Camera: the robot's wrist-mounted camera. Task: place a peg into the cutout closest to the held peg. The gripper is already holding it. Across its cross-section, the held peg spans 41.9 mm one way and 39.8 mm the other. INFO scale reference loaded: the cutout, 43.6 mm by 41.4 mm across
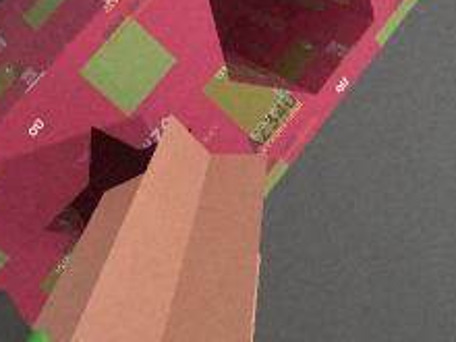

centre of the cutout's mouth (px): (132, 199)
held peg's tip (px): (192, 199)
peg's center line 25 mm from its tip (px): (180, 242)
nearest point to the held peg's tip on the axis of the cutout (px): (146, 216)
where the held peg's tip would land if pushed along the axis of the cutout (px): (176, 184)
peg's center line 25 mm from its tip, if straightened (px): (233, 237)

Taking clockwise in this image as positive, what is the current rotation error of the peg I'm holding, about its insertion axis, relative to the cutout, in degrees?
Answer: +13°

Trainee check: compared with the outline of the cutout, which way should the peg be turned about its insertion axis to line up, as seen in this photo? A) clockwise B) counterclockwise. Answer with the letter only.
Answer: B

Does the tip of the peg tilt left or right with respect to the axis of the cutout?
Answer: right

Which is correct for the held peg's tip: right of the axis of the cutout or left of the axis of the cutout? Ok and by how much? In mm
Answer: right, 12 mm

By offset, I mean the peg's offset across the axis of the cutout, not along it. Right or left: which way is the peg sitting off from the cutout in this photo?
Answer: right

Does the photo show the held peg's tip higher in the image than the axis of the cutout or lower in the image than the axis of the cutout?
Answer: higher
